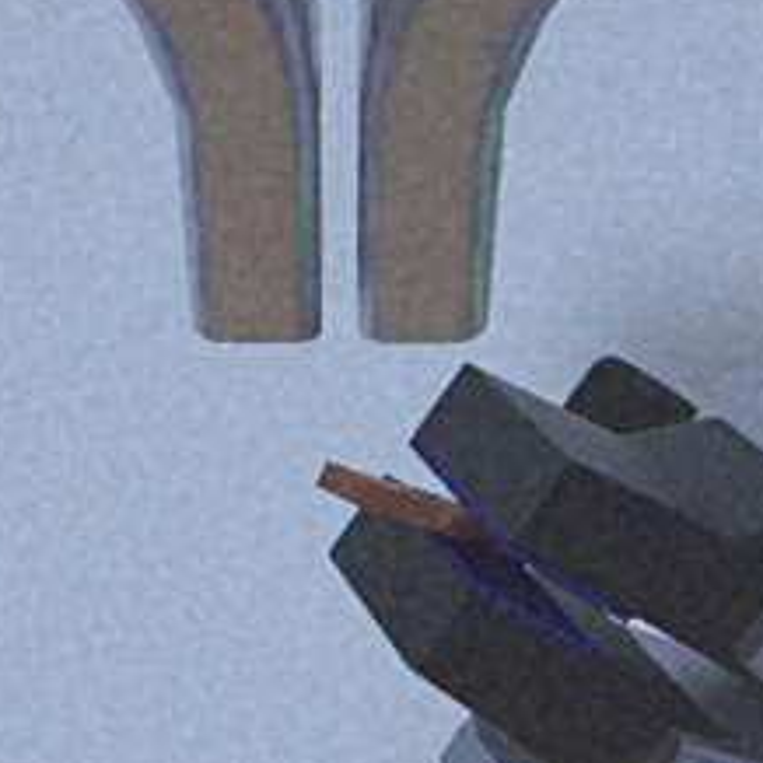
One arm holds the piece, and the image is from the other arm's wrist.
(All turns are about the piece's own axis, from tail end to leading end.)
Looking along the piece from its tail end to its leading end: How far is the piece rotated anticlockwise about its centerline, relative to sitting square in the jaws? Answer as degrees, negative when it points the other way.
-12.8

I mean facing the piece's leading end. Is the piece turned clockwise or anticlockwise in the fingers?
anticlockwise

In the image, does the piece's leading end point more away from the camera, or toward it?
toward

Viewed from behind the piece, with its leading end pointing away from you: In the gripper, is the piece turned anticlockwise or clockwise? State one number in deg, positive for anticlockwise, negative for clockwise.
-12.8
